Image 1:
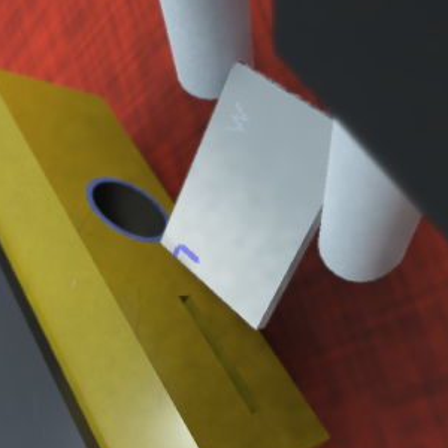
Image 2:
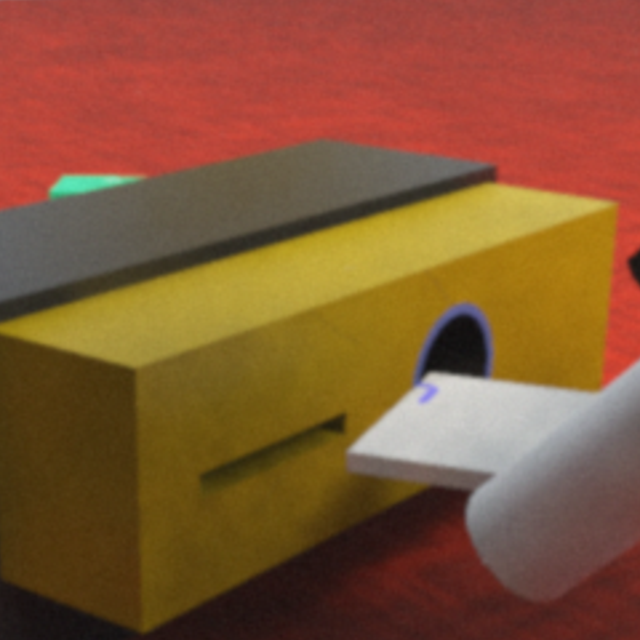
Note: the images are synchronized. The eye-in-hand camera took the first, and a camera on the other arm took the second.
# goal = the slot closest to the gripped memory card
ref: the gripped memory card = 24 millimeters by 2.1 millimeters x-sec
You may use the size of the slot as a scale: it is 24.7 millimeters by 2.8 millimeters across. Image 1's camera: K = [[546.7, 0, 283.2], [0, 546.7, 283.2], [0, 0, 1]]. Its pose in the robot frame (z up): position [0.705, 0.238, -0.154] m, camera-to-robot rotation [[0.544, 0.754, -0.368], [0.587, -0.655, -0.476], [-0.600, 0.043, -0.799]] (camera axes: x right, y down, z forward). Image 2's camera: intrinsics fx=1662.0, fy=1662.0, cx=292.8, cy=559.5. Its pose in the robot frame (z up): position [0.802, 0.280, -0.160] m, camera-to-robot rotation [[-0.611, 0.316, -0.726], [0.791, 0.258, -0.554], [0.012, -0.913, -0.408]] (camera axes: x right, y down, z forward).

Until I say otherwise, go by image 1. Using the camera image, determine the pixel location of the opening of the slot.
(219, 351)

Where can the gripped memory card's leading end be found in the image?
(209, 283)

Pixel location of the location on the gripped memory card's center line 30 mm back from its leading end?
(290, 109)

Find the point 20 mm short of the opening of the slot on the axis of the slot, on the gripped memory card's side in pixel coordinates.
(288, 272)

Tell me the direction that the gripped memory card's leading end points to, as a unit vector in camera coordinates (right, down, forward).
[-0.43, 0.81, 0.39]

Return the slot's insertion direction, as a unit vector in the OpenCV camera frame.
[-0.59, 0.65, 0.48]

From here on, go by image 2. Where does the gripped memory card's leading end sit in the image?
(389, 419)

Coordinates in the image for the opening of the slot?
(276, 454)

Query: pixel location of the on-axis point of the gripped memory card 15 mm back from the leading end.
(529, 438)

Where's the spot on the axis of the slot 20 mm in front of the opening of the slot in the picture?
(436, 499)

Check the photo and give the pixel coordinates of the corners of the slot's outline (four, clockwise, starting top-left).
(199, 474), (346, 411), (345, 435), (199, 500)

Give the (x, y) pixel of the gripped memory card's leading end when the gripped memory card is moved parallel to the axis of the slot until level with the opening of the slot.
(319, 401)

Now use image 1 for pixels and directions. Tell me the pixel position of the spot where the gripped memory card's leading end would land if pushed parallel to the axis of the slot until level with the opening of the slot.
(181, 319)

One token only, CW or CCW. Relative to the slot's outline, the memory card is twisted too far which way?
CCW

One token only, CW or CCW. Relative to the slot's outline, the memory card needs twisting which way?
CW

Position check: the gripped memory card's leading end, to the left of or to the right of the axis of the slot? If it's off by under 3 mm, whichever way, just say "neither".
left

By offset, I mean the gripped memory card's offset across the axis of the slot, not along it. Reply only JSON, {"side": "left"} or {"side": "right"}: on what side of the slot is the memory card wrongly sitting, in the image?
{"side": "left"}

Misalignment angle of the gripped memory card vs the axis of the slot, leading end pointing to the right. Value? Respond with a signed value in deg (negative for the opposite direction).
12

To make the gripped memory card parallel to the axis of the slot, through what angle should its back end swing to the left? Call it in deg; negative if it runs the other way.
-12

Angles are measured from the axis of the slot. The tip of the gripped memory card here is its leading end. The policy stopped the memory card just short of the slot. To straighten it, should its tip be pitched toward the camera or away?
Its tip should be pitched away from the camera.

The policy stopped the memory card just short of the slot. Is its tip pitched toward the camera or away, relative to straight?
Its tip is pitched toward the camera.

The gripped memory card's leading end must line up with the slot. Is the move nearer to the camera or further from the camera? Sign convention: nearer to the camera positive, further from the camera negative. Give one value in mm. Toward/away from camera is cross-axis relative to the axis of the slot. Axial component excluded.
0.1

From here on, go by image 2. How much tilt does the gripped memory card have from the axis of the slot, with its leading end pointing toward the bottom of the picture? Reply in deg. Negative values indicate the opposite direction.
6

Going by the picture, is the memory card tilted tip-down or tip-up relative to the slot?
tip-down
